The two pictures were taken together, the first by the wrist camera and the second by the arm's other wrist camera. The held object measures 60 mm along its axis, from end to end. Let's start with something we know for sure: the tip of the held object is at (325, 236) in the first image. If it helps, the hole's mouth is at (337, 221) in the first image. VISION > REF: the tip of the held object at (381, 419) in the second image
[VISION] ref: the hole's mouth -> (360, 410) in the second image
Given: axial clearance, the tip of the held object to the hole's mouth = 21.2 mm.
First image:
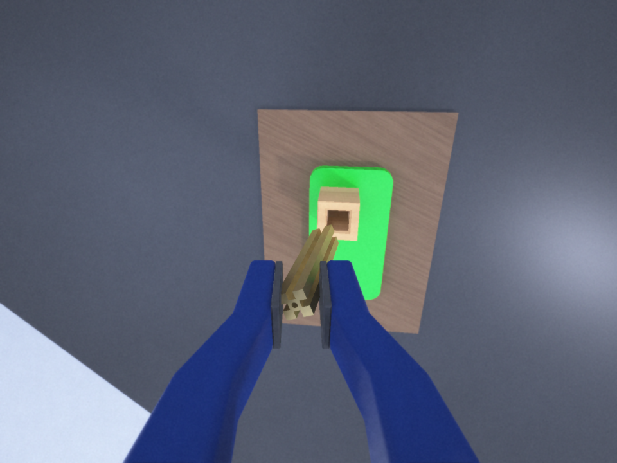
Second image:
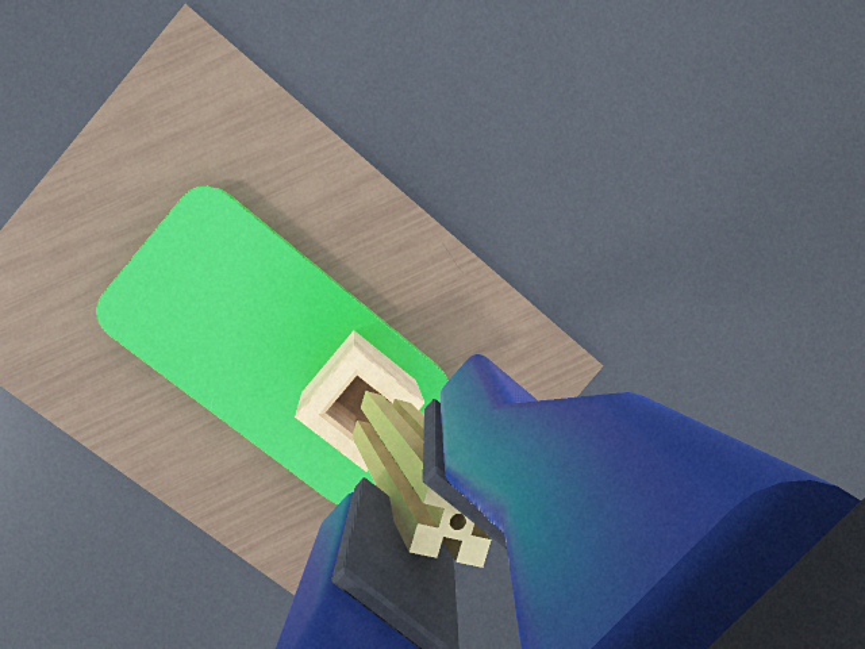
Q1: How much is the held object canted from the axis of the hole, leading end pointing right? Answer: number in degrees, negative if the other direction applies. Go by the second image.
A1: -6.7
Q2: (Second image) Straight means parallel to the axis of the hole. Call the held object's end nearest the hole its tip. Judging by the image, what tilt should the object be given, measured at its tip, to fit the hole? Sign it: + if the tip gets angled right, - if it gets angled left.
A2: 6.7°
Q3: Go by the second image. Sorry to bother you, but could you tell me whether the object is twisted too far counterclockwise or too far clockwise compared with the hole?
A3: Counterclockwise
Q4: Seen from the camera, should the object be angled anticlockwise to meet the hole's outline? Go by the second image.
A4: No
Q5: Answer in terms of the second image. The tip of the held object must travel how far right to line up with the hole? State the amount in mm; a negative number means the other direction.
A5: -4.2
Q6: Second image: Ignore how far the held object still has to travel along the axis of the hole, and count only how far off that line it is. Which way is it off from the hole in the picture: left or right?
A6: Right
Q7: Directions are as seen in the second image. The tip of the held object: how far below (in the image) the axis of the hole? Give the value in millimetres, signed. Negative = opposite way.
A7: -3.5
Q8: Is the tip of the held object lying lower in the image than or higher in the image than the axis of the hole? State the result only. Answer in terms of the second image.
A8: higher
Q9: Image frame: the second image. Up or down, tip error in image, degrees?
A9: Down 3.4°
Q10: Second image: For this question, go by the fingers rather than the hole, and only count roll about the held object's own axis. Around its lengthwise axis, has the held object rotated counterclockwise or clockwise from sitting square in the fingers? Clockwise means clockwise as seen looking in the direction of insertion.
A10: counterclockwise
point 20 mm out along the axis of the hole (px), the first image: (336, 237)
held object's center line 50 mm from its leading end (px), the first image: (301, 289)
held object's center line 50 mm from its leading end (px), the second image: (438, 496)
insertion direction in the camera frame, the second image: [-0.11, -0.13, 0.98]
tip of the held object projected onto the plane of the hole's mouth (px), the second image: (377, 395)
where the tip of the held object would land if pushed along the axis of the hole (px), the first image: (327, 219)
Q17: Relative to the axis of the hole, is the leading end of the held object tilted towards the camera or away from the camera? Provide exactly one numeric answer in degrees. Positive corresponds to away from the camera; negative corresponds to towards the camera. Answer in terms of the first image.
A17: 2.7
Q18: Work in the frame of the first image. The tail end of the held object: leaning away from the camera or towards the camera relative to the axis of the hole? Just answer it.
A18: towards
